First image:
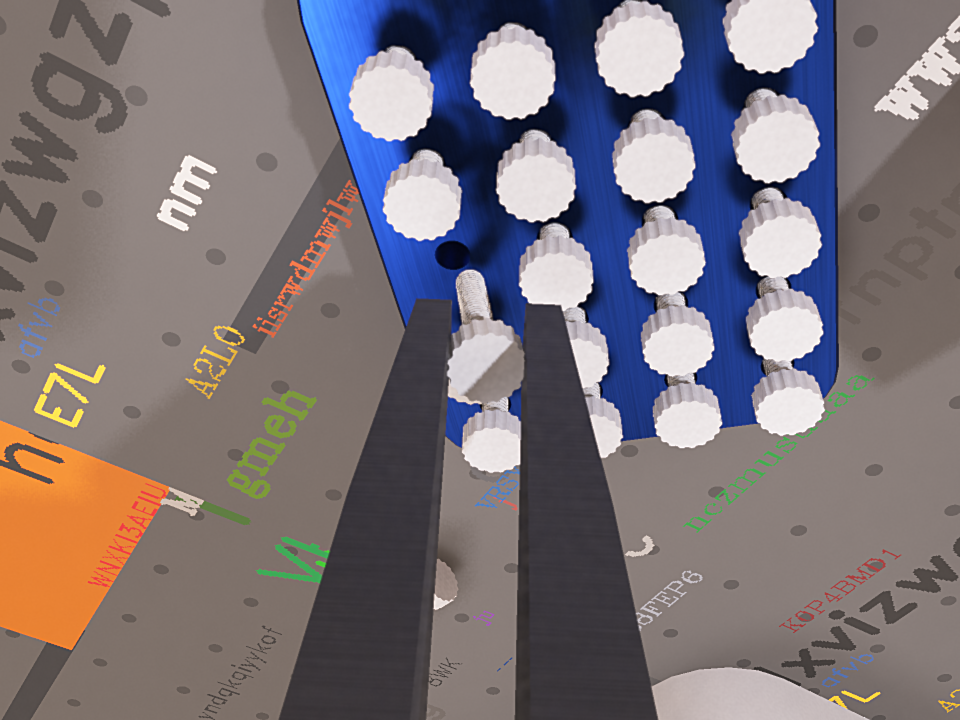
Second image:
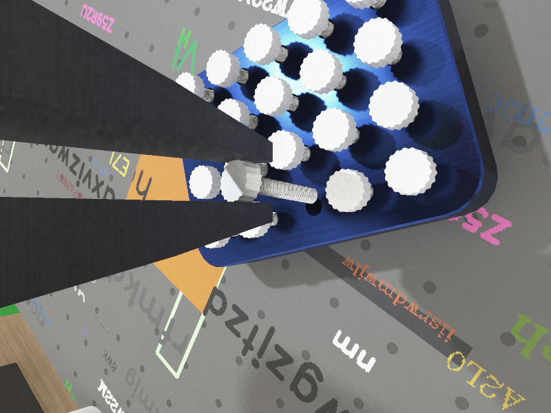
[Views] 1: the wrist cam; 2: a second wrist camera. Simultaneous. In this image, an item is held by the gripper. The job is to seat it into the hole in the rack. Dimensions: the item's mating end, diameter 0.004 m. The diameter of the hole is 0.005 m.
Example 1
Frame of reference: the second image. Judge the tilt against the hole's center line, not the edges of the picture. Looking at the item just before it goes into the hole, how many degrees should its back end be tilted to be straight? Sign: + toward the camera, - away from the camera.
+12°

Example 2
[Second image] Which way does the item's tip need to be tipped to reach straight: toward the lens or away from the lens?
Away from the lens, by 12°.

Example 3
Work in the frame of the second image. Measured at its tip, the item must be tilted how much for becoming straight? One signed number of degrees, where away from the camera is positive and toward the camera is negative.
+12°

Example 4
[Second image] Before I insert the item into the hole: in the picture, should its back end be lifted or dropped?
Dropped

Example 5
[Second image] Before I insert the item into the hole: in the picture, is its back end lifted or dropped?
Lifted

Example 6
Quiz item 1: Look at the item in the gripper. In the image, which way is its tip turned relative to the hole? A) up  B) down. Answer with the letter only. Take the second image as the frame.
B

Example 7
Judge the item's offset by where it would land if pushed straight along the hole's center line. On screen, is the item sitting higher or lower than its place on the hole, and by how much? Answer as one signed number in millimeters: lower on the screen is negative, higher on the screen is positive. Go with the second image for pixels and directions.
+2.6 mm

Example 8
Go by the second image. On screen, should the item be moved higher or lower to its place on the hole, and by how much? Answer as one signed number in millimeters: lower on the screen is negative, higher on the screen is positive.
-2.6 mm

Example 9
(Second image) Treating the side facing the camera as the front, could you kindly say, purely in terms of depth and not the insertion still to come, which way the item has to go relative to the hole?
Toward the back

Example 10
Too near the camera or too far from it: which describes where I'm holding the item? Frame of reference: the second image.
Too near the camera.
